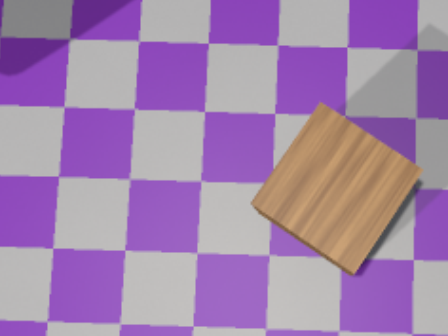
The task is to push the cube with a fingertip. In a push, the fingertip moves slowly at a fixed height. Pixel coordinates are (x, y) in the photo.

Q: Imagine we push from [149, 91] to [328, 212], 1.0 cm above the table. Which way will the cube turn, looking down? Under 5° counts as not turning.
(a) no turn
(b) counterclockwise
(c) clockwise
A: b

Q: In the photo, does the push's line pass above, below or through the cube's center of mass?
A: Below it

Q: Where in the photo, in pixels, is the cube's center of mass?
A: [336, 193]

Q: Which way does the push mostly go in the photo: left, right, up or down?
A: right
